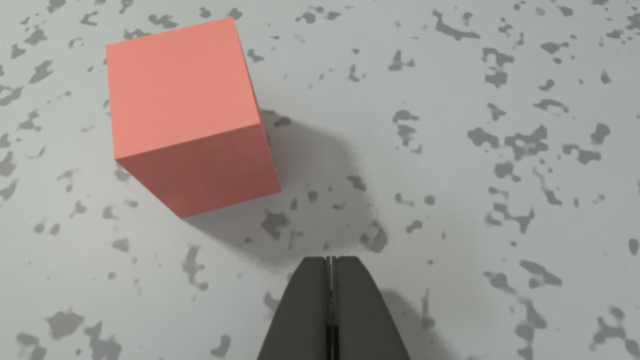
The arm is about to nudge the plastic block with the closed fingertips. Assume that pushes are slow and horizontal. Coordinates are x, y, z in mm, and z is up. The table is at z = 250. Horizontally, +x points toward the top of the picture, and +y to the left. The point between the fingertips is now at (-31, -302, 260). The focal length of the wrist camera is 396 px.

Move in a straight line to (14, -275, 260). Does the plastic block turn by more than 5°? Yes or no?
Yes
